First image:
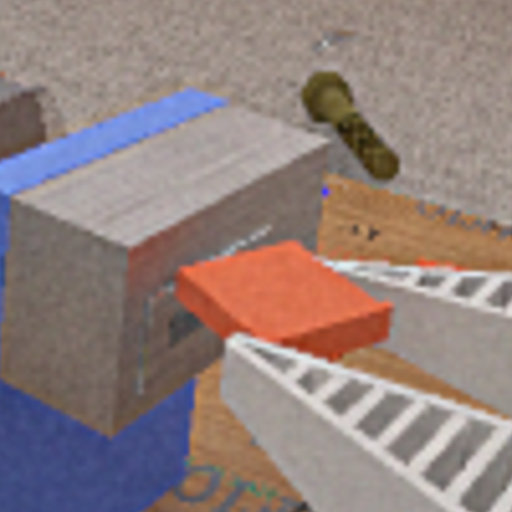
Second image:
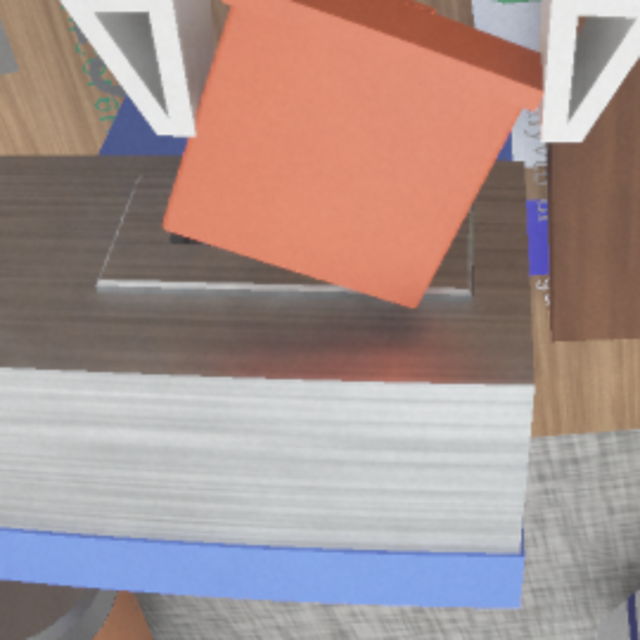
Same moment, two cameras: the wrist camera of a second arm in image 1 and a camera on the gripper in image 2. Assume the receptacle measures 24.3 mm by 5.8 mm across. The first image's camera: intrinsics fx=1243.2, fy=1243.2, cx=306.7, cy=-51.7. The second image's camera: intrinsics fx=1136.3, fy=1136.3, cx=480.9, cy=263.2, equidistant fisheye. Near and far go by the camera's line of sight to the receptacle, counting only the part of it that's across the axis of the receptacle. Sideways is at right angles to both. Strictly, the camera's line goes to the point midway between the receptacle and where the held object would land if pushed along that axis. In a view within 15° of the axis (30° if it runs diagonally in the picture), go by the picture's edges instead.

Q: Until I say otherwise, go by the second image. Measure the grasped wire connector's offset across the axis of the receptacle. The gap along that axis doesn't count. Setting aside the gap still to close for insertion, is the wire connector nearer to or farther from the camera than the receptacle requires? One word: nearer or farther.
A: nearer

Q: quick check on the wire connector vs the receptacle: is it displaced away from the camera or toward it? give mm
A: toward the camera, 10.4 mm

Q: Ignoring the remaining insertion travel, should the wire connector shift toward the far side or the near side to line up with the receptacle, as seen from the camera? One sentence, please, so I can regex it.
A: It should shift toward the far side.

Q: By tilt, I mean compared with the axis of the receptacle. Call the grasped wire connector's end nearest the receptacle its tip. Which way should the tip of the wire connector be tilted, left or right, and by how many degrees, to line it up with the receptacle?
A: Right, 21 degrees

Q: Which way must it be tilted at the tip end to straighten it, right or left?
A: right

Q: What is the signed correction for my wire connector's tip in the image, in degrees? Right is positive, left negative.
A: 21°

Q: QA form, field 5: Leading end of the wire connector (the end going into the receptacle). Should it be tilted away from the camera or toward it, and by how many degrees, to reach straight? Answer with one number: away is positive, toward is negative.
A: -5°
